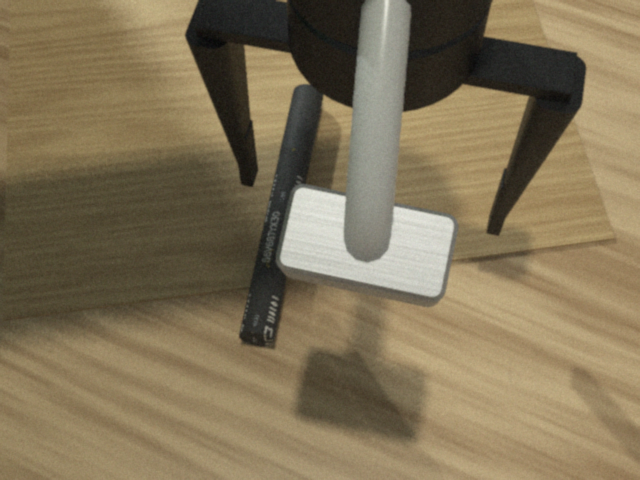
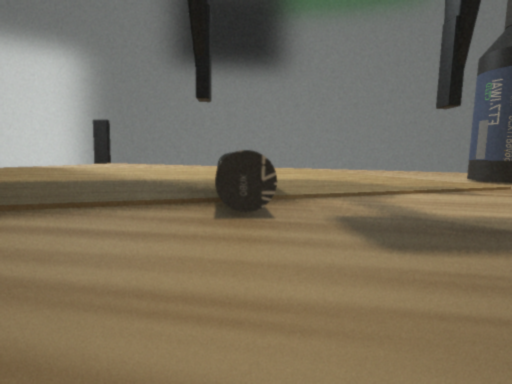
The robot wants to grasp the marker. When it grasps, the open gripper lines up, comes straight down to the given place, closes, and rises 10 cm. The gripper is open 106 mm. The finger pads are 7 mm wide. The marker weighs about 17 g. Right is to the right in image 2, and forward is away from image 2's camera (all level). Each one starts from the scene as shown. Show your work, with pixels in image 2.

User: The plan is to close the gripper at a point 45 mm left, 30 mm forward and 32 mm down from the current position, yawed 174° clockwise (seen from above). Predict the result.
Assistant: Open fingertips: (134, 168) and (323, 171)
Their height above the table: 7 mm
Way in: clear.
The fingers overlap it by 9 mm from their tips.
Width at the pads: 16 mm
Once gripped, the pads press on it head-on.
Weight: about 17 g
Center of mass: (233, 169), 28 mm horizontally from the middle of where it's gripped
The pads can hold that.
Answer: It's held firmly, and lifts cleanly.

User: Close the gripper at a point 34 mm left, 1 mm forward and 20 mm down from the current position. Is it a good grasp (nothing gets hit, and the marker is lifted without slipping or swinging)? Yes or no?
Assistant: Open fingertips: (135, 144) and (364, 149)
Their height above the table: 19 mm
Way in: clear.
Between the pads: nothing. They close 3 mm short of it.
Answer: No

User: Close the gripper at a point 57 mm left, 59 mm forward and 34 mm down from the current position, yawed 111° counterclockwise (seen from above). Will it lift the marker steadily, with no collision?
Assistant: Open fingertips: (198, 167) and (247, 176)
Their height above the table: 4 mm
Way in: a finger hits the marker at (240, 154).
Answer: No.

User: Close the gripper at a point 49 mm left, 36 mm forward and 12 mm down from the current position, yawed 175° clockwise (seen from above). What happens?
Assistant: Open fingertips: (129, 131) and (315, 137)
Their height above the table: 26 mm
Way in: clear.
Between the pads: nothing. They close 10 mm short of it.
Answer: The fingers miss it, and close on air.
